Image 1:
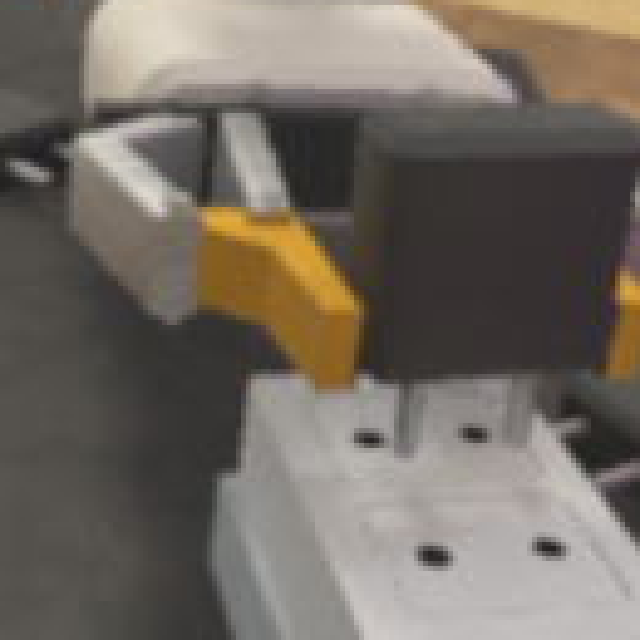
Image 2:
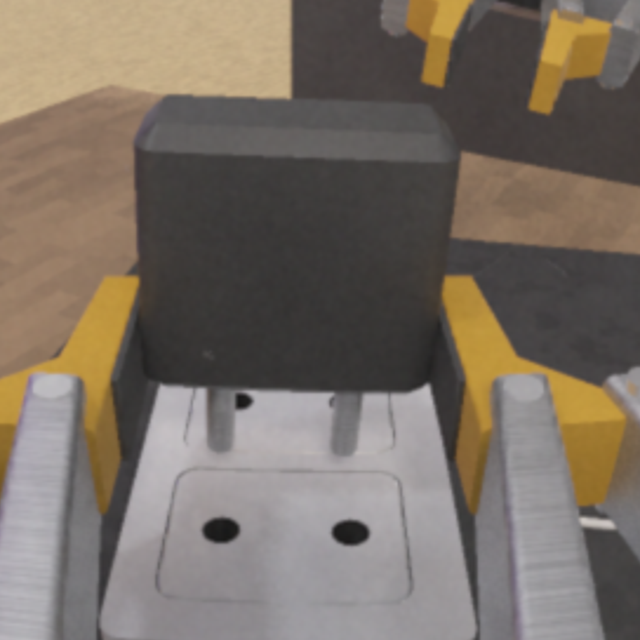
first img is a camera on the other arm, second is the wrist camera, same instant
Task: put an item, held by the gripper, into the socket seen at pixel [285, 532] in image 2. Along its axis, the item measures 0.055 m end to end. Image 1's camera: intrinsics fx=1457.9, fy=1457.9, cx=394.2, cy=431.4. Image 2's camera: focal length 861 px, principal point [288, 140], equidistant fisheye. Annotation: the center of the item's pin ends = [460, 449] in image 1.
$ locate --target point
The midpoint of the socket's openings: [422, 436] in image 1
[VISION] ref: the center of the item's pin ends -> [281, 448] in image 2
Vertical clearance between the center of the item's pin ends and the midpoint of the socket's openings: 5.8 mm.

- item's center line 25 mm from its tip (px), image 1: [480, 307]
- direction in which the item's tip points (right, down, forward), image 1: [-0.10, 0.86, 0.50]
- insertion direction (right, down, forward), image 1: [-0.15, 0.85, 0.51]
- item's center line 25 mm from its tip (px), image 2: [288, 315]
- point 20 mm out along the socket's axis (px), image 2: [285, 428]
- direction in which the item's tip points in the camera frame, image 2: [-0.04, 0.93, 0.37]
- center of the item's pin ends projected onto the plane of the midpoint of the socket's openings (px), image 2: [282, 475]
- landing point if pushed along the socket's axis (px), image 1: [453, 478]

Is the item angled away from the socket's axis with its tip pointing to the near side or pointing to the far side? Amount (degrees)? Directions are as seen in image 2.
2 deg to the far side

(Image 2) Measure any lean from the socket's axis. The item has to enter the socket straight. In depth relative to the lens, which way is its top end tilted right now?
Toward the lens

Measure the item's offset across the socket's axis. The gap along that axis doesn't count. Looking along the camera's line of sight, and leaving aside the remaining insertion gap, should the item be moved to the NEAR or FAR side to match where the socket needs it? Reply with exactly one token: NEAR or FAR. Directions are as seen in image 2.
NEAR

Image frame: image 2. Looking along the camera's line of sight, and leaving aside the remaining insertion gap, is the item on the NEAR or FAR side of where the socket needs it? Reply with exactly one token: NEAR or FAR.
FAR

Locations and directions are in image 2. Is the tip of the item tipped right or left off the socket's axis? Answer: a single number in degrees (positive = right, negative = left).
-2
